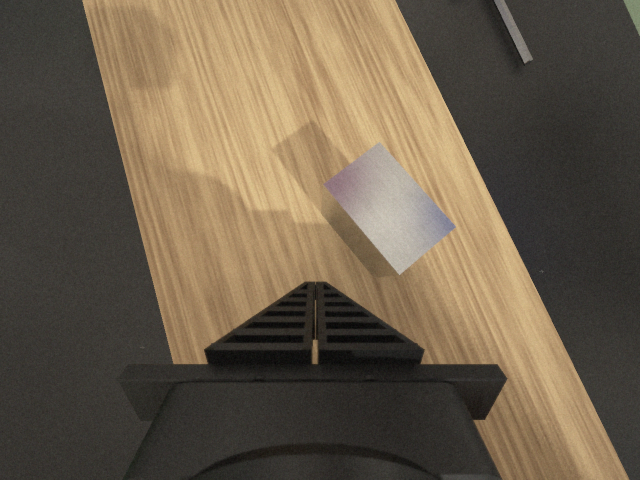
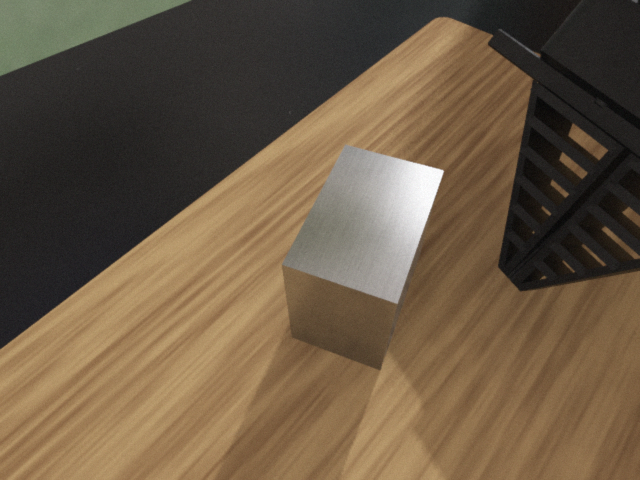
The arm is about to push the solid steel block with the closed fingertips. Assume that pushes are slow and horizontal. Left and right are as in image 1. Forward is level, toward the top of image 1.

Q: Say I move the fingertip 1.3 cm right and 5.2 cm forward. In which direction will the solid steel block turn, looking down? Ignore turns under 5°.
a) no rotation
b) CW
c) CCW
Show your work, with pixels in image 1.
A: The push goes from (315, 290) to (339, 196).
In image 1, it goes mostly up.
The center of mass is at (376, 219).
The push's line passes left of the center of mass.
Pushing up, left of the center of mass, turns it clockwise.
Answer: b

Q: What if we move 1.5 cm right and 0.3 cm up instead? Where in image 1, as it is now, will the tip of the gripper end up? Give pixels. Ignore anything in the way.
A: (345, 291)

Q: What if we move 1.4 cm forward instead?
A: (315, 262)

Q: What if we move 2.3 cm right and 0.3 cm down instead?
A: (358, 290)
